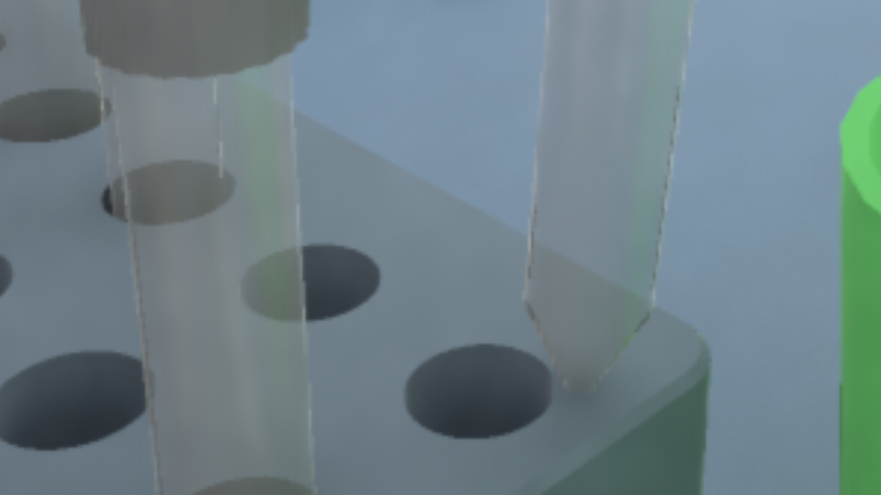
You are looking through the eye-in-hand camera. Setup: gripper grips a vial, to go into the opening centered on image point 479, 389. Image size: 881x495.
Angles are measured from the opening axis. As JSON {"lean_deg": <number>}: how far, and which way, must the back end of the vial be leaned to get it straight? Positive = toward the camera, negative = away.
{"lean_deg": -7}

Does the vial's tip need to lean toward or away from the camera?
It needs to lean toward the camera.

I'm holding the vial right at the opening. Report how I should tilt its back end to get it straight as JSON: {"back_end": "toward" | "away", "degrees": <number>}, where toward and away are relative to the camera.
{"back_end": "away", "degrees": 7}

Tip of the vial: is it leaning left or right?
Left.

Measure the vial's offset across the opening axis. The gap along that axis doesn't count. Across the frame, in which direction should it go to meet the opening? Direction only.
left

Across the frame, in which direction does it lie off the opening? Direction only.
right
